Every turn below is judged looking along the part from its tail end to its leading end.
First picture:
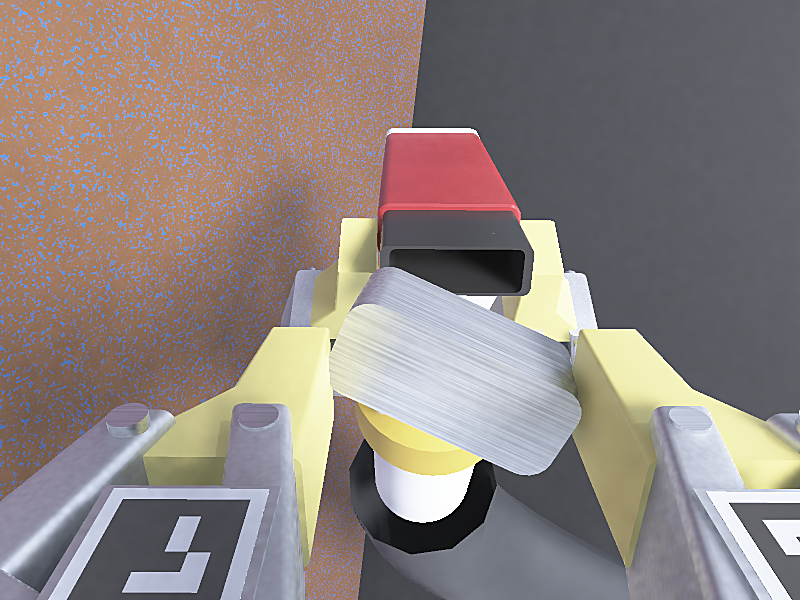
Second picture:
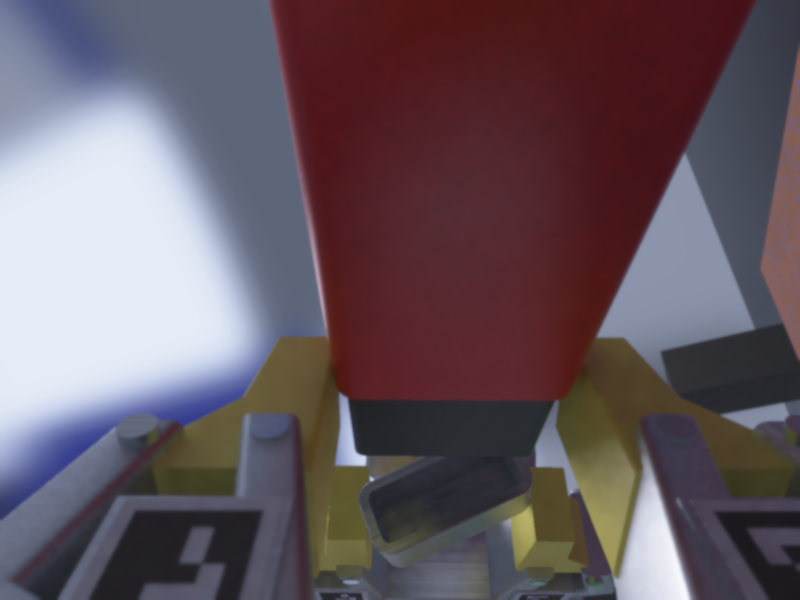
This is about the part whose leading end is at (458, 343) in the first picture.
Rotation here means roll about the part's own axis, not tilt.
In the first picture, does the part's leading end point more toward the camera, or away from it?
away
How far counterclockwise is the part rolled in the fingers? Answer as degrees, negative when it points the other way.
-23
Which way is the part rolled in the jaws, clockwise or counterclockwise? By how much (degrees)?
clockwise, 23°
